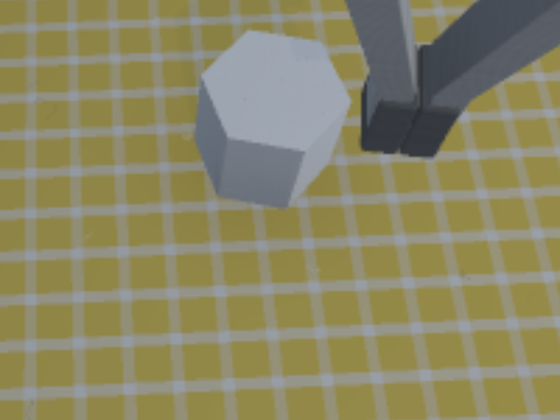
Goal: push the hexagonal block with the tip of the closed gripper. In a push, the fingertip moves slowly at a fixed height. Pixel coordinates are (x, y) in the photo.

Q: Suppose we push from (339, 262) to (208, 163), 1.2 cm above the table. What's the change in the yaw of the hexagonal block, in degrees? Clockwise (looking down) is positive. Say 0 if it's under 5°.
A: 41
